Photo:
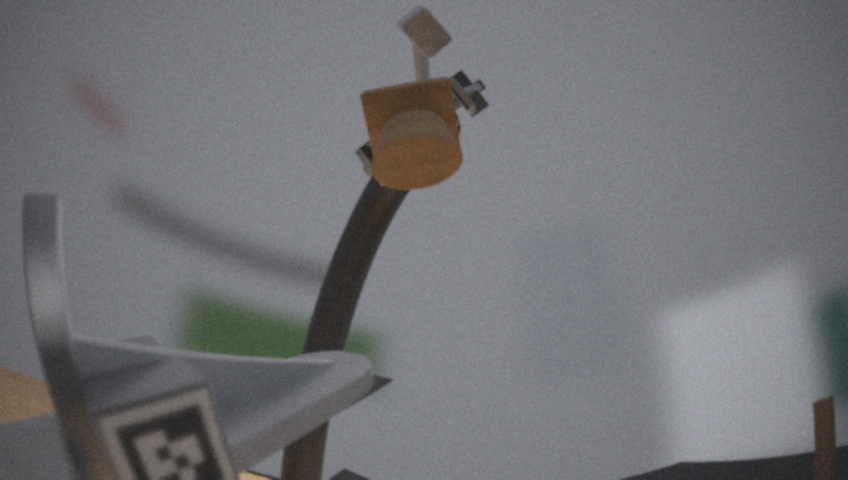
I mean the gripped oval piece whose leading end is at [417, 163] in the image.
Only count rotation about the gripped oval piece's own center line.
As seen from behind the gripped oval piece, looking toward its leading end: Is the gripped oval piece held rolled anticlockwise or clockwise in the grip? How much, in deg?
28.4° anticlockwise
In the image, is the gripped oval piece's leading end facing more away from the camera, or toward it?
toward
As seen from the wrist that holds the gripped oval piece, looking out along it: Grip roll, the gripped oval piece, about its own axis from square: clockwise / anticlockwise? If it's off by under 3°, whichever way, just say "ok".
anticlockwise
